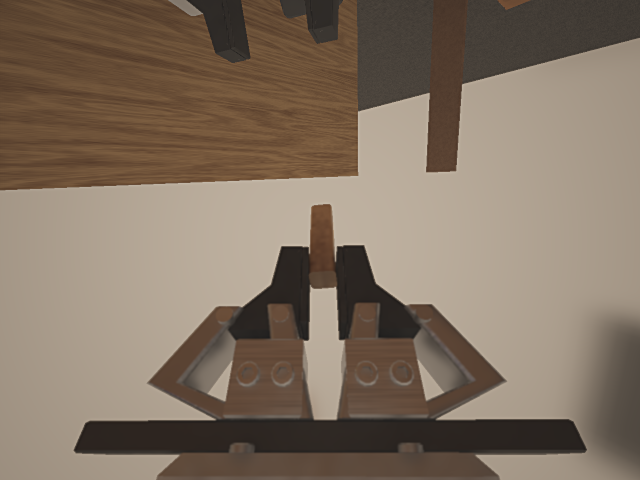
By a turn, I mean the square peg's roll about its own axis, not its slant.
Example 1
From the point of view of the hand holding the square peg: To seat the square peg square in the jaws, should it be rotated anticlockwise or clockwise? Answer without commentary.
clockwise

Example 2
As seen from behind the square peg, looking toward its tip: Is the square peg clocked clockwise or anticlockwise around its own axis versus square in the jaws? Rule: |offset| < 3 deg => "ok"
anticlockwise
